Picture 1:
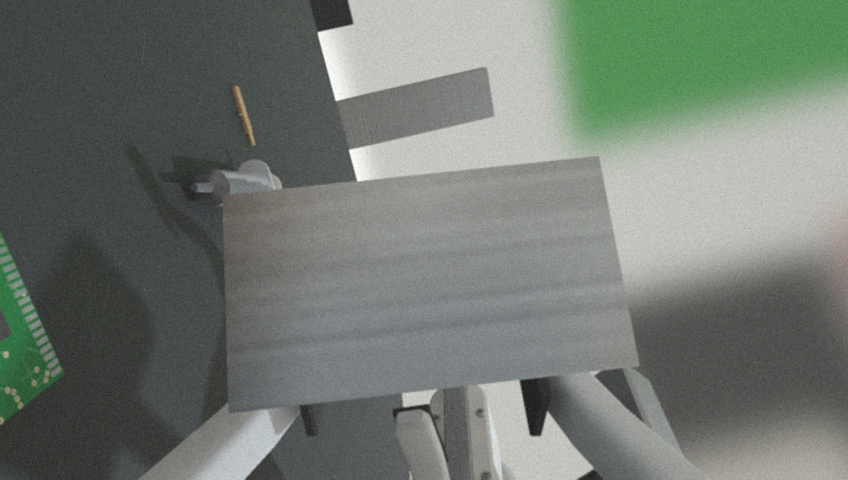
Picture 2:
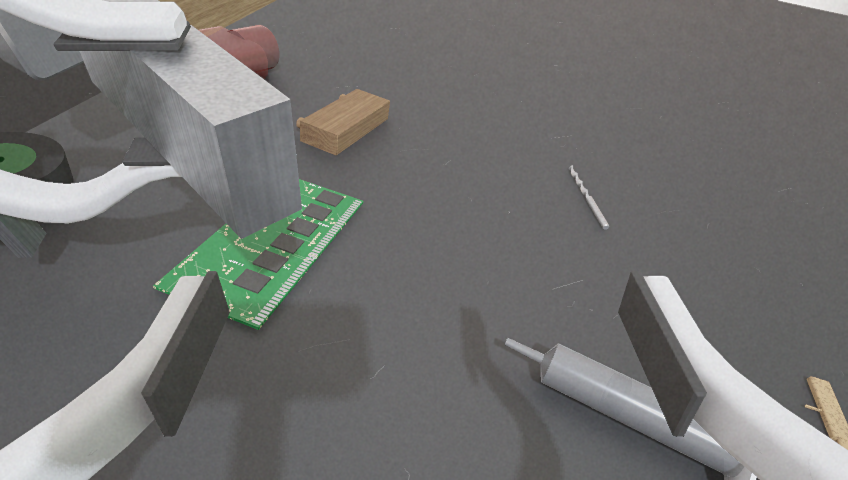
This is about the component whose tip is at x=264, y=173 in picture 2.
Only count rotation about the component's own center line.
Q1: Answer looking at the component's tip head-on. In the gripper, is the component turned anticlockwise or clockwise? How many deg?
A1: 6.3° clockwise
